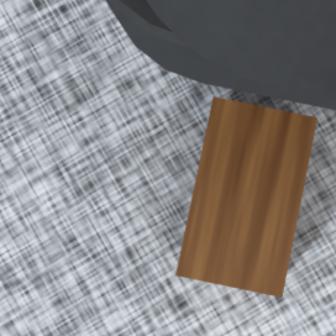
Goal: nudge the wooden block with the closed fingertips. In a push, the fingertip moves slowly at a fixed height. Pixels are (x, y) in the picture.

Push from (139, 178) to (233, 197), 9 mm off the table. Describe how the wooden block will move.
It slides along with almost no turn.
